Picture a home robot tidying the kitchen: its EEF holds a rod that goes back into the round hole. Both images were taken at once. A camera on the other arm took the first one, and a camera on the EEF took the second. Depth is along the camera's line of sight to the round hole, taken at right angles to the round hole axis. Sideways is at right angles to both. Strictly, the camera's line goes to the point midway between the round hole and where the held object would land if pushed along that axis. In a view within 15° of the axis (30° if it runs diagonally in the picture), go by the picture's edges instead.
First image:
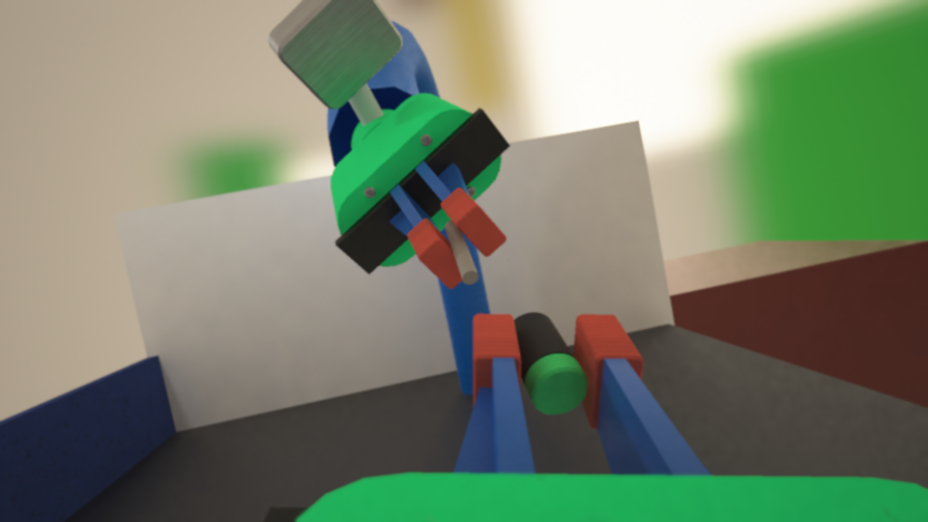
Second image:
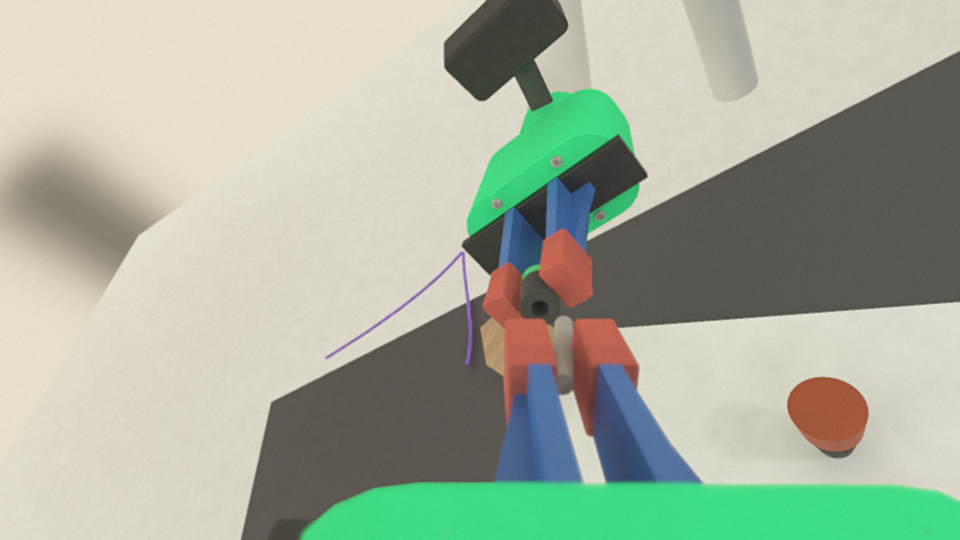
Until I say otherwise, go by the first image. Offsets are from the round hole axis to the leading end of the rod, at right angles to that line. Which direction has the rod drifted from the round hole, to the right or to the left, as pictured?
It has drifted to the left.

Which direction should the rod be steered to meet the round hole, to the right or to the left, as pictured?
It should be steered to the right.

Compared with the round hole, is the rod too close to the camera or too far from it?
Too close

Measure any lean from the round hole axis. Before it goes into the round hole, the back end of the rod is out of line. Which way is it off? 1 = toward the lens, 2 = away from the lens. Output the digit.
1
